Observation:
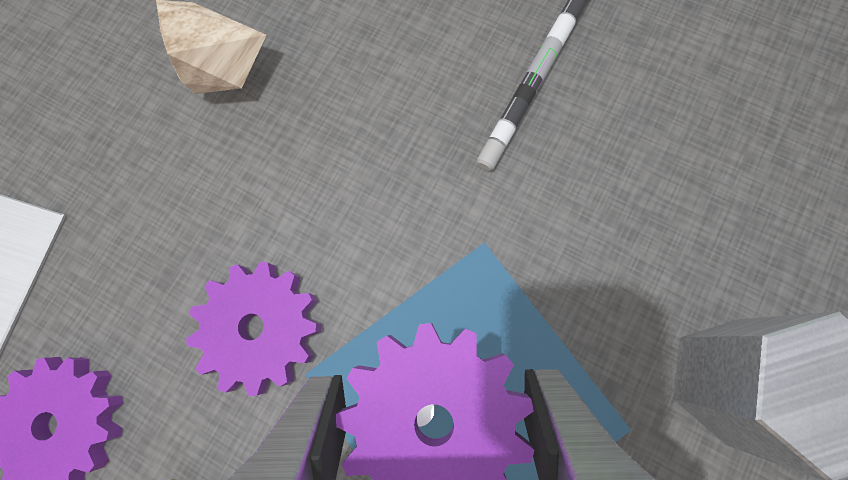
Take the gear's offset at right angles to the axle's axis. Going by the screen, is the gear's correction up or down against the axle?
The correction is up on the screen.
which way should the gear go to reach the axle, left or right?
left
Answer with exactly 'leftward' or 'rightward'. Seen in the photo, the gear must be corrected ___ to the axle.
leftward
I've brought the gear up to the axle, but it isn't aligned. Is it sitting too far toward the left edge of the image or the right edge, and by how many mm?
The right edge, 4.7 mm
